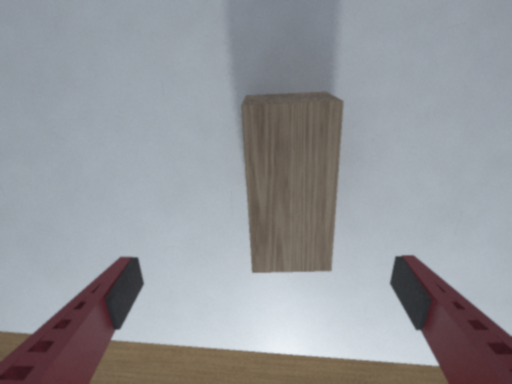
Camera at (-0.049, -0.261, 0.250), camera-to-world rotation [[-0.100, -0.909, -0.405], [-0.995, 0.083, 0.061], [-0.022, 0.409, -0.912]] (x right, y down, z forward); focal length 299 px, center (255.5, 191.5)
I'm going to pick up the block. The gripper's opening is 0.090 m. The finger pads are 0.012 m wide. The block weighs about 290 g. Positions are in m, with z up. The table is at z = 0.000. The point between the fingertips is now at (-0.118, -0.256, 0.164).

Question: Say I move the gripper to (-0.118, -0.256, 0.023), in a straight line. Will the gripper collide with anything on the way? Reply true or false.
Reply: true

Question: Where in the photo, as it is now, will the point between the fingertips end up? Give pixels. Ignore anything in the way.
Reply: (264, 154)

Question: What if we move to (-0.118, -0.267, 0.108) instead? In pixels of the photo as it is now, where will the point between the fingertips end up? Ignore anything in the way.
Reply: (286, 200)

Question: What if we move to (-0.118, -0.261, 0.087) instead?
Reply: (273, 185)
